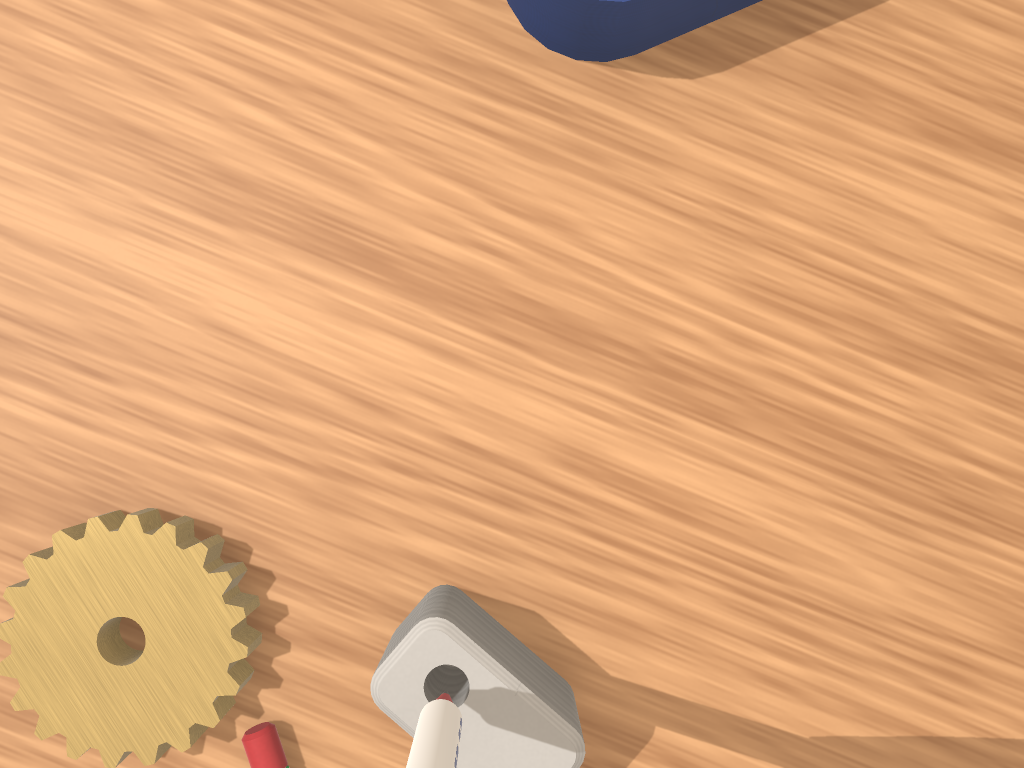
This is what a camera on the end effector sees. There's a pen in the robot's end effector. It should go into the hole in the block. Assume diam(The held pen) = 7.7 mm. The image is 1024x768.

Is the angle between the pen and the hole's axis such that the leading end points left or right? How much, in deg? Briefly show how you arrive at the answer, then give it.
Leading end at [446, 692]
30 mm back along its center line: [432, 761]
If it were straight, that would be at [431, 760]
The difference has a component of 1.0 px right
At about 6.37 px/mm, that's 1.0 / 6.37 = 0.2 mm
Its back end leans asin(0.2 / 30) = 0° that way
Answer: 0°
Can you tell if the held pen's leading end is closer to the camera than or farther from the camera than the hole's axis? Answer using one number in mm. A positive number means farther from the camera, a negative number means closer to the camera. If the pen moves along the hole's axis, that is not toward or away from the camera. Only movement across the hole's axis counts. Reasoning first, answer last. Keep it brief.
Leading end at [446, 692], hole at [446, 687]
Gap along the axis ≈ 1.4 mm
Pushed straight in, it lands at [446, 690]
Its miss has a component of 2.6 px farther from the camera
Scale that way ≈ 5.16 px/mm
Offset = 2.6 / 5.16 = 0.5 mm
Answer: 0.5
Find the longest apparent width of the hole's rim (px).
46 px
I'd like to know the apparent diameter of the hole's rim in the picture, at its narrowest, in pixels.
45 px
